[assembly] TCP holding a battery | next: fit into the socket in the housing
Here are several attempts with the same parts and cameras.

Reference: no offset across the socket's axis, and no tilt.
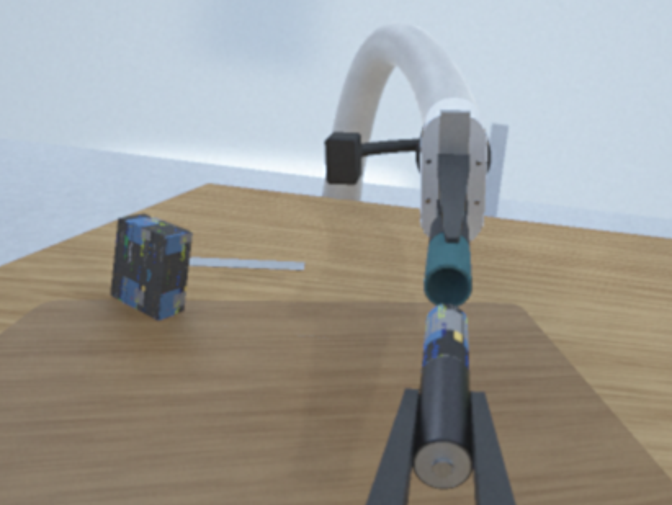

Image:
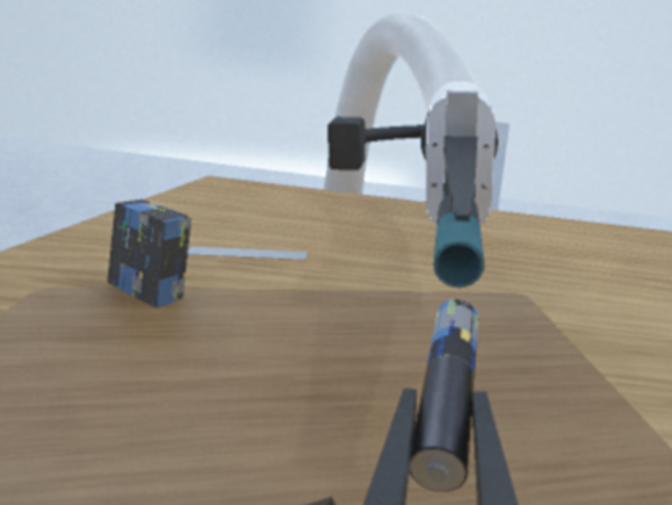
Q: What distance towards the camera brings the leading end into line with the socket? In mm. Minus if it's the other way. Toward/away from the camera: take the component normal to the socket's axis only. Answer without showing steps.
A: 13
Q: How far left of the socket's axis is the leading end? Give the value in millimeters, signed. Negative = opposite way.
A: 1
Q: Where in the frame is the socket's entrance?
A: (458, 265)
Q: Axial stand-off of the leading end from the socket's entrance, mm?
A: 20 mm

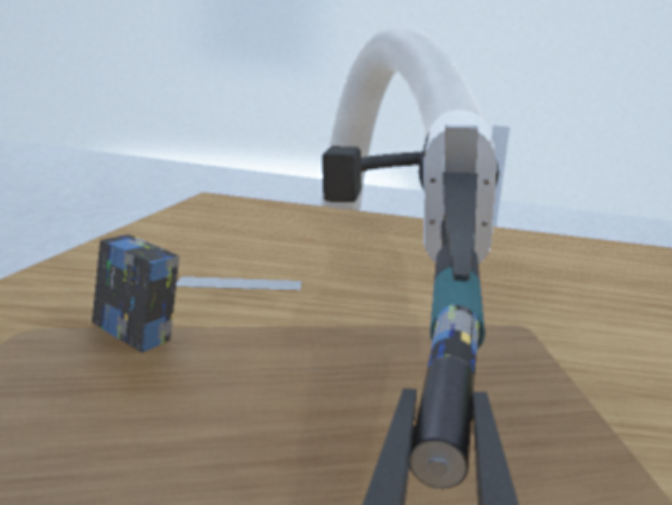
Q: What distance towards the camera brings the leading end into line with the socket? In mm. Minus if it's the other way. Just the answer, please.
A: -6
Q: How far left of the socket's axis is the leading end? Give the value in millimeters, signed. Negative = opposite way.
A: 0
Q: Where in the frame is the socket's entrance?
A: (457, 333)
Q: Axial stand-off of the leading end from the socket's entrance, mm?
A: 1 mm
